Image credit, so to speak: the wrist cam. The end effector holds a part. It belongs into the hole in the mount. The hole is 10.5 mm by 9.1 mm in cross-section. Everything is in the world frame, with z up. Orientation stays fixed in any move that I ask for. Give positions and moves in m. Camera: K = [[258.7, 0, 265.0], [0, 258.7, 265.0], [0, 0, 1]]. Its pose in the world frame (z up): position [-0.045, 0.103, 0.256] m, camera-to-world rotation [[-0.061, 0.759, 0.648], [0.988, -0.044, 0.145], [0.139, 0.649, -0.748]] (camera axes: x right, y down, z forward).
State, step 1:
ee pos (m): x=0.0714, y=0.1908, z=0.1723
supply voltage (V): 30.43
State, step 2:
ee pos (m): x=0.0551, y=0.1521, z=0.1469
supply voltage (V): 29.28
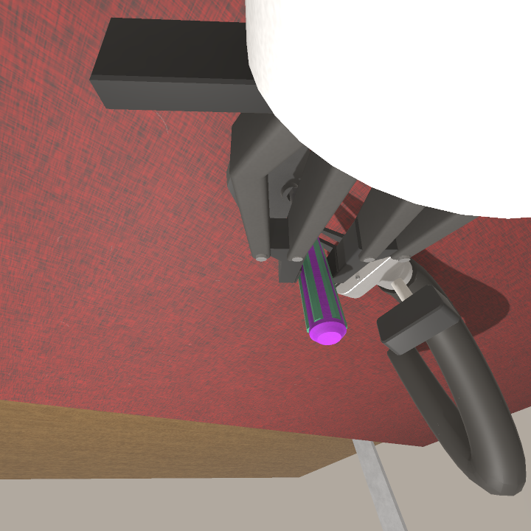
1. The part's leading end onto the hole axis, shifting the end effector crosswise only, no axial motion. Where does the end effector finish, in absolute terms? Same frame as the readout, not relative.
x=0.0633, y=0.1530, z=0.1469
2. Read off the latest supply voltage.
29.28 V
